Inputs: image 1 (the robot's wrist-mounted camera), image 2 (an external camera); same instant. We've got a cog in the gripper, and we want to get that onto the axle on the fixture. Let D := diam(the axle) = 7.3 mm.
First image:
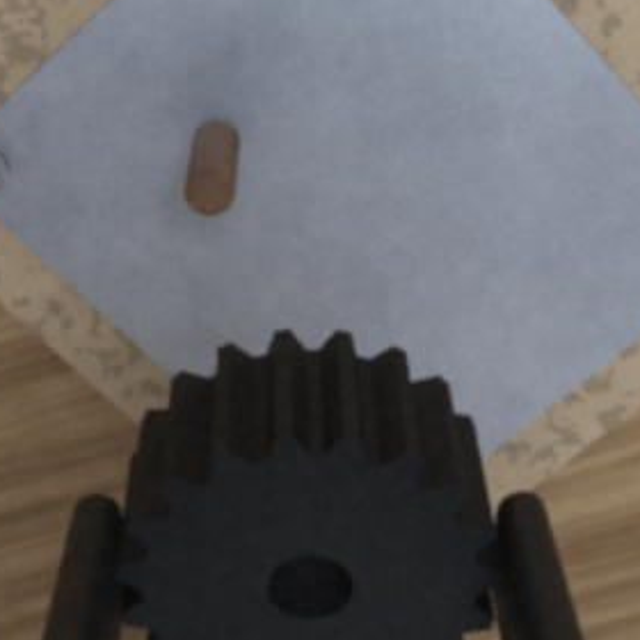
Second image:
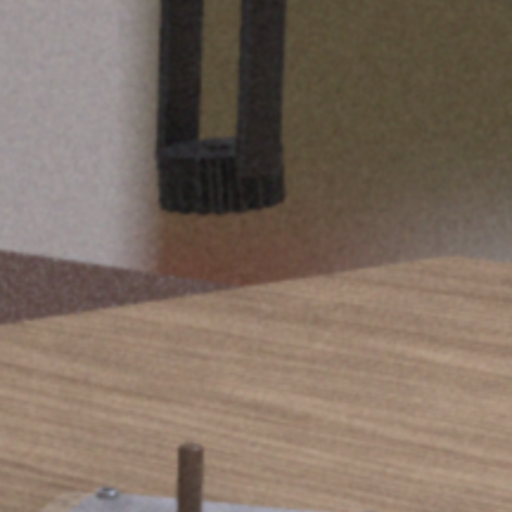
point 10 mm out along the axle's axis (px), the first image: [205, 221]
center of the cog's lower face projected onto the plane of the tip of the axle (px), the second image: [213, 455]
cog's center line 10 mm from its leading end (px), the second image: [220, 166]
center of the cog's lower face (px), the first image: [306, 473]
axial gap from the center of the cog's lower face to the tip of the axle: 69.5 mm
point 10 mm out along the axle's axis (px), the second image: [192, 409]
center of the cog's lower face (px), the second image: [222, 202]
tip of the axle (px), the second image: [191, 445]
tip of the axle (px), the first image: [209, 193]

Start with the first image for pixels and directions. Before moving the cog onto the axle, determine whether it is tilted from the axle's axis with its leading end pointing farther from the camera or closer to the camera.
closer

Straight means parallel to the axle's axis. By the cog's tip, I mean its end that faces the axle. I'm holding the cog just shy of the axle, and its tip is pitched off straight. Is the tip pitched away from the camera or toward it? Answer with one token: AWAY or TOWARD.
TOWARD
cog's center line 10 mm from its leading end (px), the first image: [308, 546]
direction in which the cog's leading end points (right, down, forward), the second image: [0.07, 0.98, 0.20]
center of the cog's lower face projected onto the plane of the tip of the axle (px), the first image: [300, 201]
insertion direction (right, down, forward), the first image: [0.00, -0.37, 0.93]
